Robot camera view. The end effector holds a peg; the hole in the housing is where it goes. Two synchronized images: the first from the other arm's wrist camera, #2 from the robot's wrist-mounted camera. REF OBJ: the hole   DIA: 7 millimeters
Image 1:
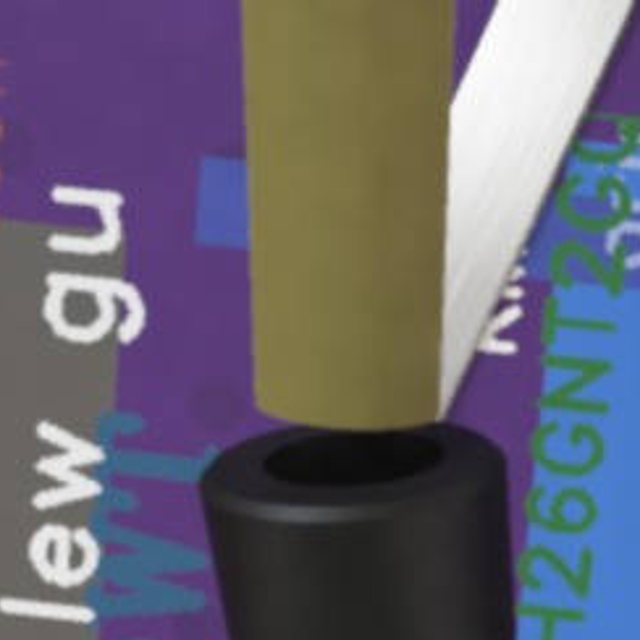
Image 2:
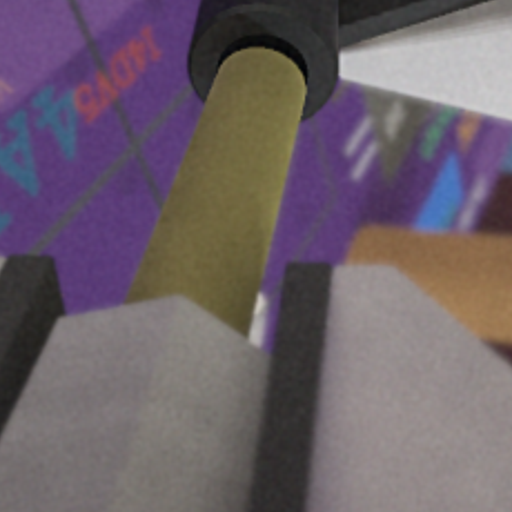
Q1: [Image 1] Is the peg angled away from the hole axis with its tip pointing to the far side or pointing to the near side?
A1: near side
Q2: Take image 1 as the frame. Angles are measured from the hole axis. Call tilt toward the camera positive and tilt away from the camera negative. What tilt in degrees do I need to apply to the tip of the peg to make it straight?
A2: -2°
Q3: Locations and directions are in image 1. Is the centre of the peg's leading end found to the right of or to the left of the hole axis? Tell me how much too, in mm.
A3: 0 mm
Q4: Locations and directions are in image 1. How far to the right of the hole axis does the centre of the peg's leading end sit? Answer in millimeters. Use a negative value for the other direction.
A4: 0
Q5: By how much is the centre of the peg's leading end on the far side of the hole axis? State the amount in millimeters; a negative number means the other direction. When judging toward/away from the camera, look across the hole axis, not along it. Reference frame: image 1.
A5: 0
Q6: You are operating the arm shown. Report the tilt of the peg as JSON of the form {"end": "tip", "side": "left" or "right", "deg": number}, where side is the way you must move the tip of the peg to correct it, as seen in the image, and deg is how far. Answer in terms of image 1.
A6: {"end": "tip", "side": "right", "deg": 7}
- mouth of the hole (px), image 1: [355, 456]
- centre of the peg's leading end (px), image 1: [349, 406]
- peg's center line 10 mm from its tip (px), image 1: [350, 118]
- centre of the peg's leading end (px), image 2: [261, 87]
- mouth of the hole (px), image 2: [262, 72]
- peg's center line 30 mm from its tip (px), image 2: [159, 406]
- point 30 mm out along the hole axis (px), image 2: [224, 405]
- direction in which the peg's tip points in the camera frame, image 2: [0.05, -0.55, 0.84]
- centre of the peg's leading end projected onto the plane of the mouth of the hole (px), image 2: [262, 72]
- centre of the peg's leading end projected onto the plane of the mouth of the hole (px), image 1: [355, 456]
